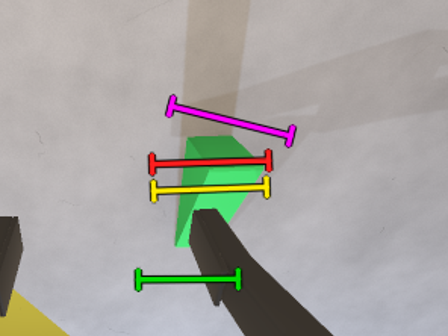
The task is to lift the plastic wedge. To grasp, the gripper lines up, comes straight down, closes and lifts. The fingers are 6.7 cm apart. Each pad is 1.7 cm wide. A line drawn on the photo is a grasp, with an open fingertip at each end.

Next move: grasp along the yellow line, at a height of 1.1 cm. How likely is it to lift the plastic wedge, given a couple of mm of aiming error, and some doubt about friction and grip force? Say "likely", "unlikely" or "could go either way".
likely
